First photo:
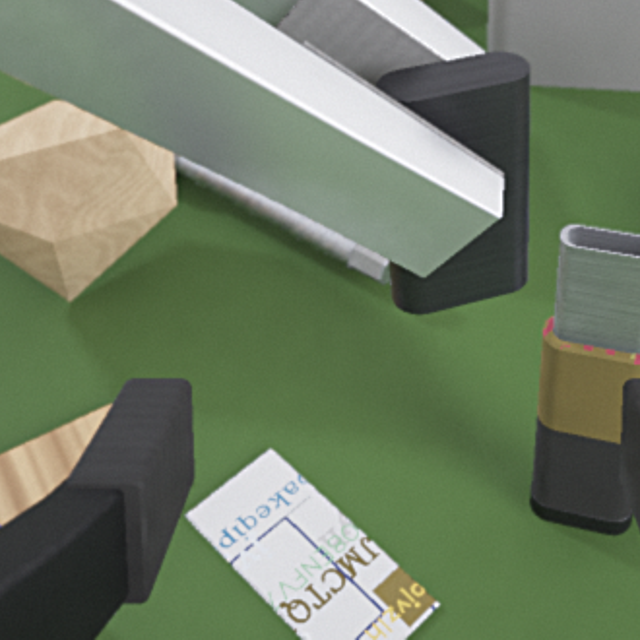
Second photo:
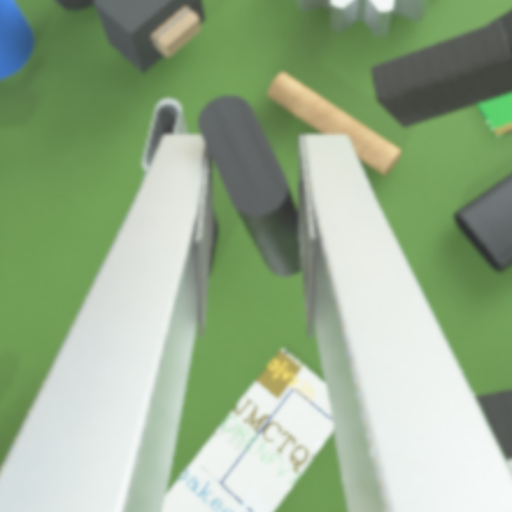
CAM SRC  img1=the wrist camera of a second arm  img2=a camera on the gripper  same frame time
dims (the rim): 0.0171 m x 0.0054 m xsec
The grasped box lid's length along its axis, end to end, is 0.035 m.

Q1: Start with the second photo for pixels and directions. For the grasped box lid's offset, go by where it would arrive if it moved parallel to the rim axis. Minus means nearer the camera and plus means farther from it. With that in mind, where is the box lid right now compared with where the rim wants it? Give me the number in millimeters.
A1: -28.3 mm

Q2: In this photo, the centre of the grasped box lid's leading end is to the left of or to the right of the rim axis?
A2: Right

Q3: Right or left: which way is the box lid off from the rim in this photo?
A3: It's off to the right.

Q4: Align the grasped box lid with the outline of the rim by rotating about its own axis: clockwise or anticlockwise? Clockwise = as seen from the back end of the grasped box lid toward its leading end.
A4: Clockwise

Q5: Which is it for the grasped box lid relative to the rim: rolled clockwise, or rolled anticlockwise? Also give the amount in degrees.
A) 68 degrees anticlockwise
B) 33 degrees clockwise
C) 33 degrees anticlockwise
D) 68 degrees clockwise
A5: C

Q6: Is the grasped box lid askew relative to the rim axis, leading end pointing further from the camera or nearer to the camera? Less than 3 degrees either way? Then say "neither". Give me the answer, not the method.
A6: neither

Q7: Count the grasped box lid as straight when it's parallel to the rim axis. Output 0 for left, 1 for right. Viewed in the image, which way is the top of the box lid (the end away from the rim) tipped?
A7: 0

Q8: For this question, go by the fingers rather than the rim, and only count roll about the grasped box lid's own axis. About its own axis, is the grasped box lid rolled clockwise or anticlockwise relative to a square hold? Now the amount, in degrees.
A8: Anticlockwise, 24 degrees
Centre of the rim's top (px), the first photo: [612, 241]
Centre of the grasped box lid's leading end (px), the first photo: [460, 286]
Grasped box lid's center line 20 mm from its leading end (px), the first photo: [456, 170]
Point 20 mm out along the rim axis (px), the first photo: [623, 147]
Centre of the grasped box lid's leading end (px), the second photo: [273, 224]
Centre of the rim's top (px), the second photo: [162, 135]
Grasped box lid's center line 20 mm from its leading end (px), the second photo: [256, 187]
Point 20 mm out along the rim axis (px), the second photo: [147, 89]
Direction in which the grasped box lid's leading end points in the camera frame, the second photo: [0.15, 0.44, 0.88]
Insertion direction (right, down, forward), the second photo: [0.04, 0.48, 0.88]
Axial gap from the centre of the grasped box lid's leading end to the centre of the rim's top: 11.5 mm
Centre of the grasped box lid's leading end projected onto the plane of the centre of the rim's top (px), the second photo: [274, 244]
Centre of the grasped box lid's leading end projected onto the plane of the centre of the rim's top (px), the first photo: [460, 340]

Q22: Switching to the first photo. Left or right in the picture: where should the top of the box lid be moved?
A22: Right

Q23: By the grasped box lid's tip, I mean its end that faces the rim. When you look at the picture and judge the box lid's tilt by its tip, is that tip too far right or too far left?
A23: The tip is too far right.
